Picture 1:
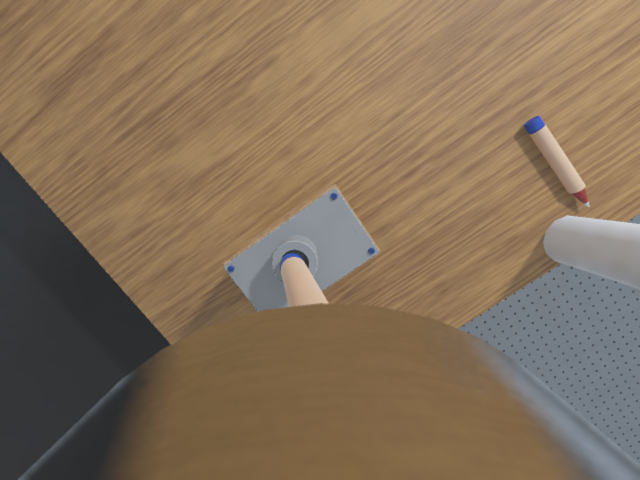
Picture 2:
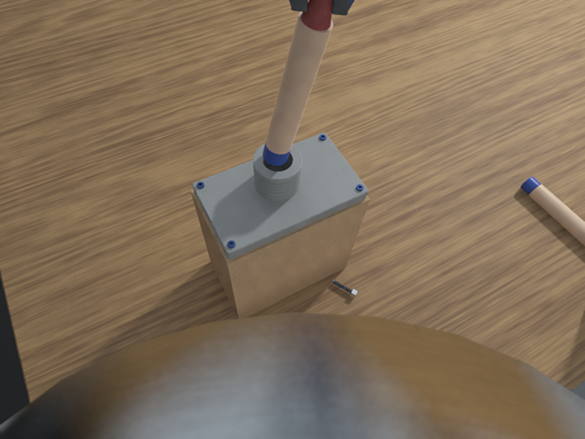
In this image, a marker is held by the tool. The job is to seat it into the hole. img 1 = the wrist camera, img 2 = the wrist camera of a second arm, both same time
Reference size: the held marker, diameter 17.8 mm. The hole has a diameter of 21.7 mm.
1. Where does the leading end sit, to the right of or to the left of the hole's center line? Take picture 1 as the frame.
left
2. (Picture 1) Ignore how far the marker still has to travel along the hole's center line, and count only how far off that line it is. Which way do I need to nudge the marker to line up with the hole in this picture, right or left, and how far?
Right, 1.9 mm
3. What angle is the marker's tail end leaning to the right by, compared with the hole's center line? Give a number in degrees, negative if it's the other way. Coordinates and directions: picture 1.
10
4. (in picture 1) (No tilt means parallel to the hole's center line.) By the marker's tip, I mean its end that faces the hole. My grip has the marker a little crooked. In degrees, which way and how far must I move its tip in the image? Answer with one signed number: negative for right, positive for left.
-10°
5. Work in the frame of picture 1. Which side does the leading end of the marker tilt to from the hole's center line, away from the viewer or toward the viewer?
away
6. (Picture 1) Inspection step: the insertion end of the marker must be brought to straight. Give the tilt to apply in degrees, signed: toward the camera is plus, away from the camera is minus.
4°
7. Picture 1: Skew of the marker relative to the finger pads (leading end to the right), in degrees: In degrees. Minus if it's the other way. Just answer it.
-10
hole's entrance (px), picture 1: (294, 263)
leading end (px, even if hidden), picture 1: (291, 264)
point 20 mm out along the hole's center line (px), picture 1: (292, 271)
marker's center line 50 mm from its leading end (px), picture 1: (300, 285)
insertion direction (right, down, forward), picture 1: [-0.01, -0.18, 0.98]
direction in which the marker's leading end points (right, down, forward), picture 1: [-0.19, -0.16, 0.97]
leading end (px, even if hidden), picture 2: (274, 156)
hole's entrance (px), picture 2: (277, 159)
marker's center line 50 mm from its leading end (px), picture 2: (290, 104)
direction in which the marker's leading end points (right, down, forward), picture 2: [-0.22, 0.50, 0.84]
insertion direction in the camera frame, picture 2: [-0.04, 0.51, 0.86]
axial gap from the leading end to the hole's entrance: 3.1 mm
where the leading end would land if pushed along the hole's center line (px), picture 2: (274, 159)
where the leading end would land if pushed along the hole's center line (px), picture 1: (292, 263)
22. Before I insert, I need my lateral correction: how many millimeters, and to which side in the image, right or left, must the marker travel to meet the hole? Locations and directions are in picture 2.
1.9 mm, right
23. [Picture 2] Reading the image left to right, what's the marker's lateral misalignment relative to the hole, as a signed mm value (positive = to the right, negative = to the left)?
-1.9 mm
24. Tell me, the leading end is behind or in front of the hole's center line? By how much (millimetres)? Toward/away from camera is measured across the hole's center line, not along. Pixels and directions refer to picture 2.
behind, 0.2 mm
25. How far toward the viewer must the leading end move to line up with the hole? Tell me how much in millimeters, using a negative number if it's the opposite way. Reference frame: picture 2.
0.2
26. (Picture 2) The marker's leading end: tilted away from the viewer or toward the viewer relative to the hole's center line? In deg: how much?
0 deg
